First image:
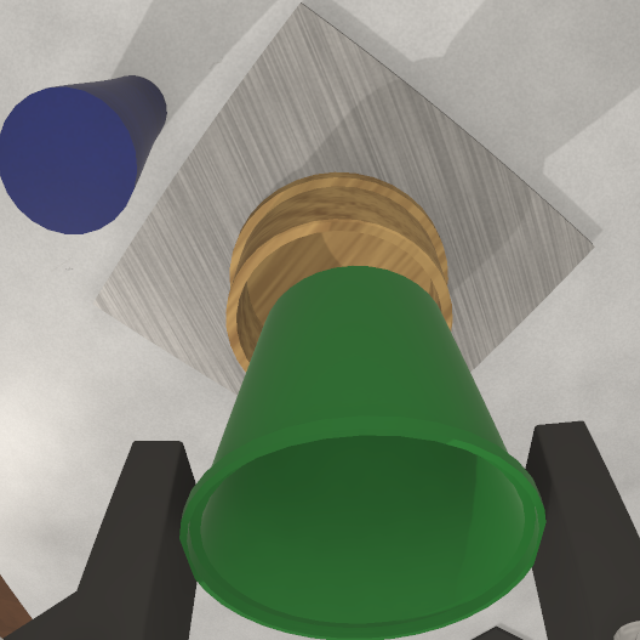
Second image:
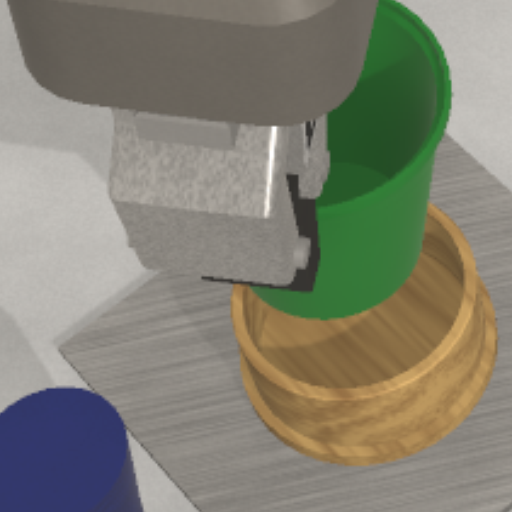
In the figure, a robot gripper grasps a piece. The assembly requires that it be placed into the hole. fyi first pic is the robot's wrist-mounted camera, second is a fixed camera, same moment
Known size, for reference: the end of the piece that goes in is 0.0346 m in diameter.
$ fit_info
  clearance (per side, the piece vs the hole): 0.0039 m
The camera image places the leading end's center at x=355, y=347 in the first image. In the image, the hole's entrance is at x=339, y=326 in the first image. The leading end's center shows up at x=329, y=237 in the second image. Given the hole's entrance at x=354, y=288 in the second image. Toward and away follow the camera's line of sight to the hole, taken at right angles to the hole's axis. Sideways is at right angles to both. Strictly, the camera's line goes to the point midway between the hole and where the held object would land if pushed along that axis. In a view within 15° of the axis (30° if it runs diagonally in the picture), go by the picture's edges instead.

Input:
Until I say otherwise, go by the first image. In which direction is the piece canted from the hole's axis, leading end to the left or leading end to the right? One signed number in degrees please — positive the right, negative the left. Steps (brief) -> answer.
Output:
Leading end at x=355, y=347
30 mm back along its center line: x=360, y=467
If it were straight, that would be at x=359, y=457
The difference has a component of 0.4 px to the right
At about 6.76 px/mm, that's 0.4 / 6.76 = 0.1 mm
Its back end leans asin(0.1 / 30) = 0° that way
=> 0
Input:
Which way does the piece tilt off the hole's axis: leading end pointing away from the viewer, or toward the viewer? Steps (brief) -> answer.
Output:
If it were straight, the piece would be seen about 33° from end-on
It's seen about 37° from end-on
Its back end leans 37 - 33 = 4° away from the viewer, so its leading end points toward the viewer
=> toward
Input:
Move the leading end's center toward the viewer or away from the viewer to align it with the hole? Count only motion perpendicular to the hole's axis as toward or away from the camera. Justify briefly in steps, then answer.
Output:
The first image: leading end at x=355, y=347, hole at x=339, y=326
The second image: leading end at x=329, y=237, hole at x=354, y=288
Let g be the gap along the axis, d the offset away from the first image's camera, and s the offset to the right in the first image
s ≈ 2.9 mm
In the first image it looks 3.8 mm out along the axis: 0.51 g + 0.86 d - 0.02 s = 3.8
In the second image it looks 10.3 mm out along the axis: 0.53 g - 0.37 d + 0.77 s = 10.3
Solving: g = 13.0 mm, d = -3.2 mm
=> away
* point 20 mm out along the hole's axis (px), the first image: x=339, y=384
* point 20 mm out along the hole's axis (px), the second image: x=338, y=232
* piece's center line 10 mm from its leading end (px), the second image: x=325, y=209
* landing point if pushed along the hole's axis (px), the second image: x=340, y=273
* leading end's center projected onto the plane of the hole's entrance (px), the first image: x=353, y=312
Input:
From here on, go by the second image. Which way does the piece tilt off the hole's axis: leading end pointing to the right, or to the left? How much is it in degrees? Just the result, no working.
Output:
4 deg left
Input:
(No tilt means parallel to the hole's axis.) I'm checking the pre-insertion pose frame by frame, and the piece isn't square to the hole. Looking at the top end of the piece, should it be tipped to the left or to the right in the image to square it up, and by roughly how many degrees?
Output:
To the left, about 4°
